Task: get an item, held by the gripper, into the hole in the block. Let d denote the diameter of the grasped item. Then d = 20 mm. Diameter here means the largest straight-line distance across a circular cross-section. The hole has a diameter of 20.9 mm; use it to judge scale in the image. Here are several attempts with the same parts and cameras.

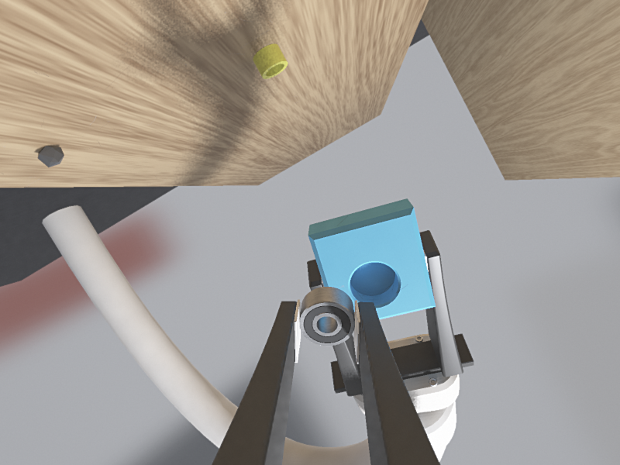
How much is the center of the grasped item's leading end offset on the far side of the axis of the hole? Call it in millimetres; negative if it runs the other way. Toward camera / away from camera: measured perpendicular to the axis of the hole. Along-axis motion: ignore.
-3.2

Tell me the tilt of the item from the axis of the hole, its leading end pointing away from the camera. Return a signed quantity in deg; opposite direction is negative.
-6
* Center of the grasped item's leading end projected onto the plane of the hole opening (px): (327, 283)
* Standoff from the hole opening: 20.9 mm

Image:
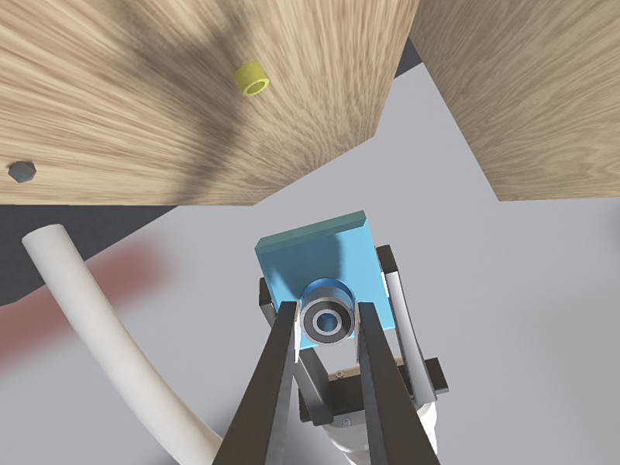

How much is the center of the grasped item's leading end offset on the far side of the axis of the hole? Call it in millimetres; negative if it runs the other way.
0.0

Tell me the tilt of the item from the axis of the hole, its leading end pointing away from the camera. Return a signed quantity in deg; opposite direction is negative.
0
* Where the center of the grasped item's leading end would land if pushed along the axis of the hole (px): (327, 303)
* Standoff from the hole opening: 5.2 mm

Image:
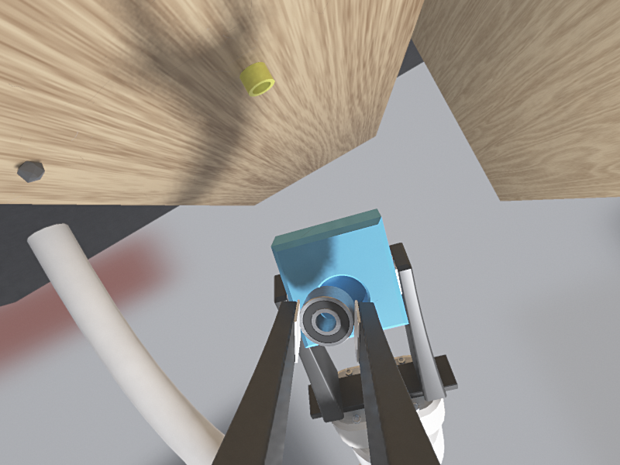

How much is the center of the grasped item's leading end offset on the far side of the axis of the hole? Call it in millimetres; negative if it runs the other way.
-0.3

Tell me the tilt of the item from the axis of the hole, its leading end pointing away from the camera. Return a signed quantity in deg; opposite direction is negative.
1
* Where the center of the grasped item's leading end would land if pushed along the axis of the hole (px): (329, 300)
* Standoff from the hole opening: 8.4 mm

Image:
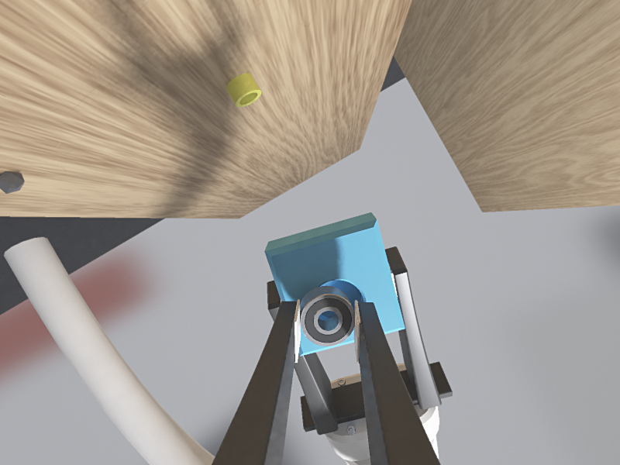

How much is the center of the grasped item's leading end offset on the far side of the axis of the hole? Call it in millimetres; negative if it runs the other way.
-0.6

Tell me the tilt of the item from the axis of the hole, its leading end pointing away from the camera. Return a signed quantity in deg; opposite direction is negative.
4
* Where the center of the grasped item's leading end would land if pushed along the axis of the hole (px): (324, 305)
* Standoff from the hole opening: 4.6 mm

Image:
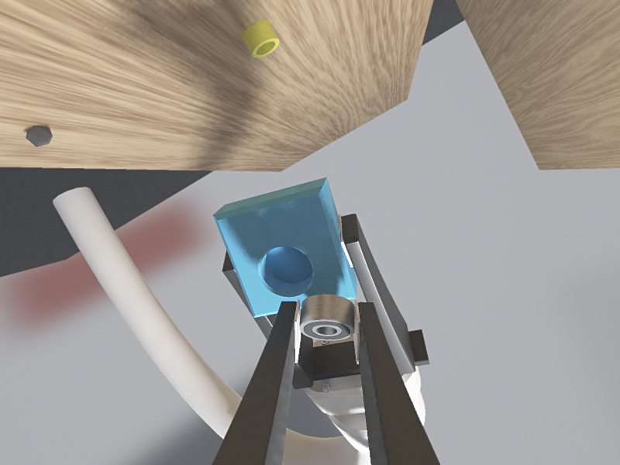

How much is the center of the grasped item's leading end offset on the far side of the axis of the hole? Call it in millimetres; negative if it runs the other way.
4.7

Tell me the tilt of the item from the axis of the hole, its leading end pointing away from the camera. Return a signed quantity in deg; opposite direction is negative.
-31
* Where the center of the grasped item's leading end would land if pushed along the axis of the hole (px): (329, 295)
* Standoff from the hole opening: 8.0 mm

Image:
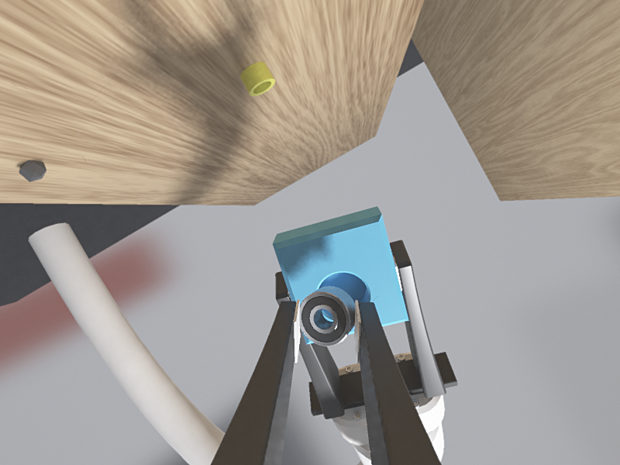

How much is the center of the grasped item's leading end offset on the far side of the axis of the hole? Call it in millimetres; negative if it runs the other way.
0.9

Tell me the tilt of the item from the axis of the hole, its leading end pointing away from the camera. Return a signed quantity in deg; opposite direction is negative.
12
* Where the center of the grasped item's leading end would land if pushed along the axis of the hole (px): (331, 299)
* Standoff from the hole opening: 10.5 mm

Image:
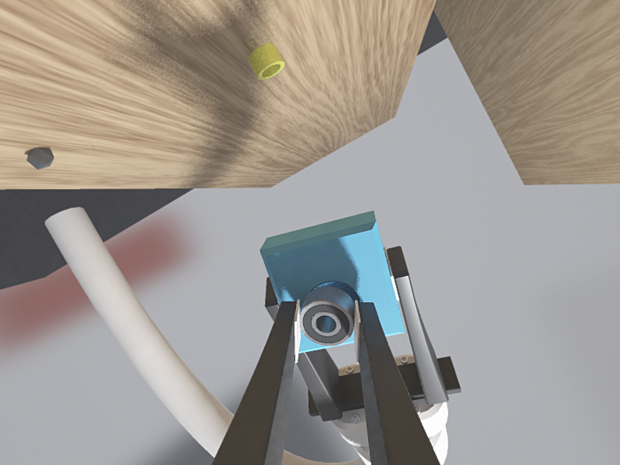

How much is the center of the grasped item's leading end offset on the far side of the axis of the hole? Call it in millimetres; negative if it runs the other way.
0.2

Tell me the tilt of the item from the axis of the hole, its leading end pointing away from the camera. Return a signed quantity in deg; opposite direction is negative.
-5
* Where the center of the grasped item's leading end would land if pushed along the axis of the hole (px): (329, 307)
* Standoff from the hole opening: 1.3 mm

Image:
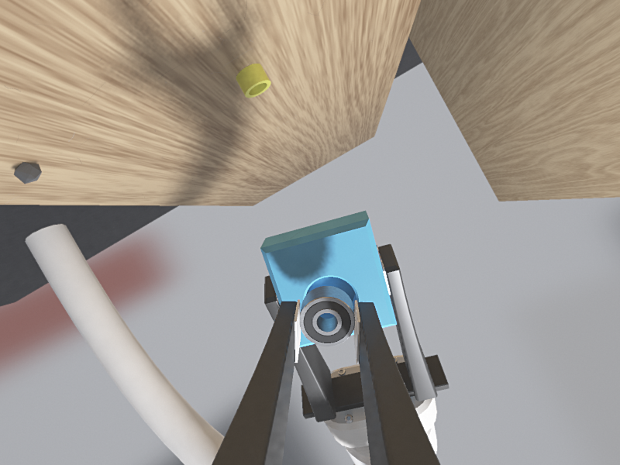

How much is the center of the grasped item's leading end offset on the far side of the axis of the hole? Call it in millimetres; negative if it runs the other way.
-1.3

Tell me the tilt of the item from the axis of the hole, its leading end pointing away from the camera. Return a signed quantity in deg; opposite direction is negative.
0
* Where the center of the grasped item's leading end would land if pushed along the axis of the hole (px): (327, 298)
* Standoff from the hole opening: 9.9 mm
